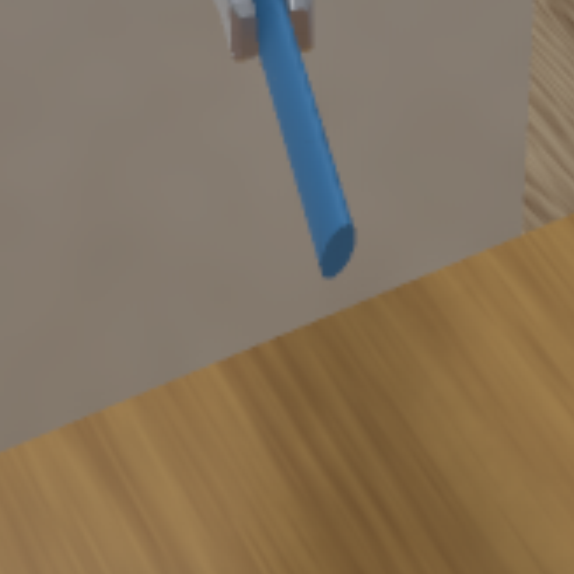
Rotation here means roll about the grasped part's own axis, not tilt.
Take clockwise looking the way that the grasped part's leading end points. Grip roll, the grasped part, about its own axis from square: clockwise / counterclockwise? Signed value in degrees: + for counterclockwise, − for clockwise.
16.6
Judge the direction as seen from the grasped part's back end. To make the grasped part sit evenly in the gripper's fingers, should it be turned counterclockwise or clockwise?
Clockwise
